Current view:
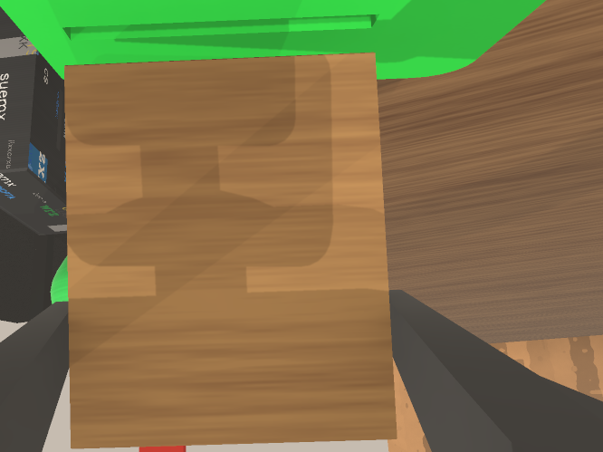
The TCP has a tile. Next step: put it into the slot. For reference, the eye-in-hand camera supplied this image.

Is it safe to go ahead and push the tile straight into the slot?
Yes. It's lined up and straight, so slide it straight in.
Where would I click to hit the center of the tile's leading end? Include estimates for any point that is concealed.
(219, 63)
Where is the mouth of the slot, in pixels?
(220, 27)
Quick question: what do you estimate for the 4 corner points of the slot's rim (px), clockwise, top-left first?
(62, 27), (379, 14), (371, 28), (70, 40)
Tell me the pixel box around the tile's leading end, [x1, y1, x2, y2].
[64, 51, 375, 74]
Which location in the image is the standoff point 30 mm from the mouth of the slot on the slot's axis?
(225, 178)
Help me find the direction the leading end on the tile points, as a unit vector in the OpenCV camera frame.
[-0.04, -1.00, 0.08]
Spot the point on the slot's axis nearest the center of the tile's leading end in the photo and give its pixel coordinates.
(221, 63)
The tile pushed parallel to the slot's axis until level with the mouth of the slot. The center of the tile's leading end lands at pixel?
(217, 27)
